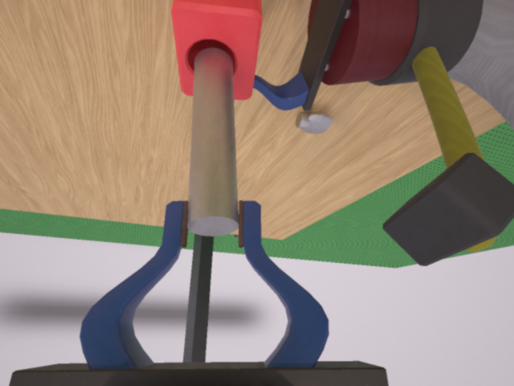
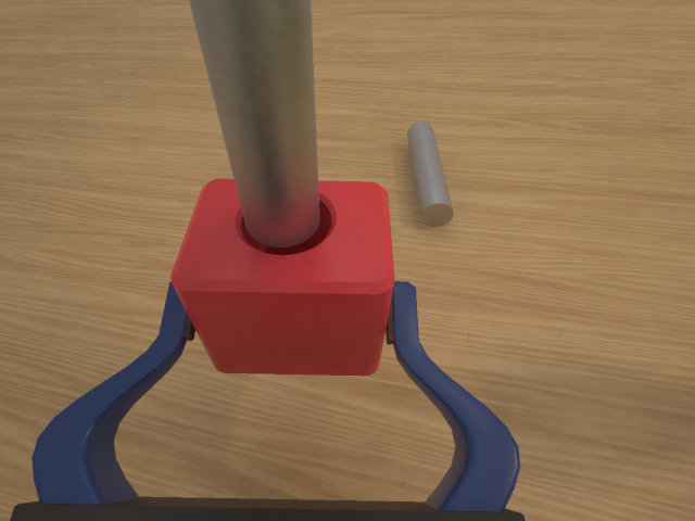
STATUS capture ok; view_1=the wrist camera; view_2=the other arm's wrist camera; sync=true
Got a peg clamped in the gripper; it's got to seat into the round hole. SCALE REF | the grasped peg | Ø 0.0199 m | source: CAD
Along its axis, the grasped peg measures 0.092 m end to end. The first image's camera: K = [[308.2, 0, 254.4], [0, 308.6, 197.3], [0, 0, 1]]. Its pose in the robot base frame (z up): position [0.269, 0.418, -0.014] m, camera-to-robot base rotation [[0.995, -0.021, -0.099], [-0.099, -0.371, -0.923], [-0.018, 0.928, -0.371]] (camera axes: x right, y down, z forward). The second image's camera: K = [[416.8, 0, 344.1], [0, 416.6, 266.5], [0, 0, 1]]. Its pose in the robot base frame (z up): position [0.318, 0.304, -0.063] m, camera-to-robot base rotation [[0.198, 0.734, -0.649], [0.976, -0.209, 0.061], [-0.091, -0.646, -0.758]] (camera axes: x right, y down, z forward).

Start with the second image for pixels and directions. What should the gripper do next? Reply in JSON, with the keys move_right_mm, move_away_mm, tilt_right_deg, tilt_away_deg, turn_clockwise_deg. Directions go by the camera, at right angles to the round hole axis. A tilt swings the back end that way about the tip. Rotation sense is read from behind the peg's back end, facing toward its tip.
{"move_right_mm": 0.9, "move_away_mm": 1.0, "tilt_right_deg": 0, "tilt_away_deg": 3, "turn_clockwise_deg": 0}
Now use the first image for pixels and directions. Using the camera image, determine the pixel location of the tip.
[213, 64]
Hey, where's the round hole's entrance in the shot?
[211, 62]
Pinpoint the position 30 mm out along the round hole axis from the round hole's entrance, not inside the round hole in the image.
[207, 105]
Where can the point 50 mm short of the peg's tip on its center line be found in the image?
[213, 140]
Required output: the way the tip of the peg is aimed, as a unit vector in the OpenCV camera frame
[-0.06, -0.88, 0.46]
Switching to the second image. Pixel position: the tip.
[283, 219]
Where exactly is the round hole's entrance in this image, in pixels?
[286, 217]
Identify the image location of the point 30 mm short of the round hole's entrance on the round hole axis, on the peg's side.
[273, 116]
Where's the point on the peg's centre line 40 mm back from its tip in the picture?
[262, 75]
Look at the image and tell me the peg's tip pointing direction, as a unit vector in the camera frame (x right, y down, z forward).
[-0.02, 0.60, 0.80]
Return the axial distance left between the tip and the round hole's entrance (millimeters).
0.6 mm
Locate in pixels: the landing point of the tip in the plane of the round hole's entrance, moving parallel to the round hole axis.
[283, 220]
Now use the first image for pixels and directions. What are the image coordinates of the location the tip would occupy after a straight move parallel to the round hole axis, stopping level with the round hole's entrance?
[213, 63]
